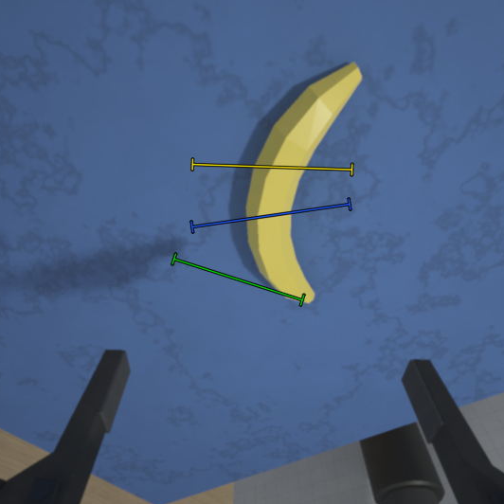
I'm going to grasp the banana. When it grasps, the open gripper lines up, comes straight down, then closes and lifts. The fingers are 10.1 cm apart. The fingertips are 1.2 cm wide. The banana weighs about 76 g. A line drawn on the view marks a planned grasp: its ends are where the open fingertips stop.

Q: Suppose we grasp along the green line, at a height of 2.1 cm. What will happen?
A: It slips out of the fingers as they lift.
